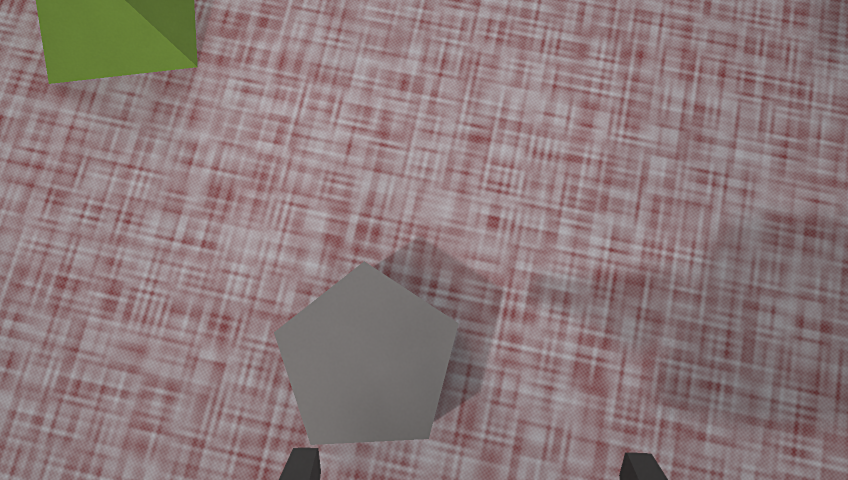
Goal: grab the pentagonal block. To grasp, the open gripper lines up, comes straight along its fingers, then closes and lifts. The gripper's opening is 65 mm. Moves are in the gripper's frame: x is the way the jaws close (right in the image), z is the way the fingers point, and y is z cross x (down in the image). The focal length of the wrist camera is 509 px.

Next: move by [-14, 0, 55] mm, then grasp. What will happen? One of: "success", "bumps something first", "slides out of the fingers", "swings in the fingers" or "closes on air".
closes on air

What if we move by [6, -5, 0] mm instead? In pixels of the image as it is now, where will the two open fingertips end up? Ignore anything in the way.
[344, 443] and [652, 448]
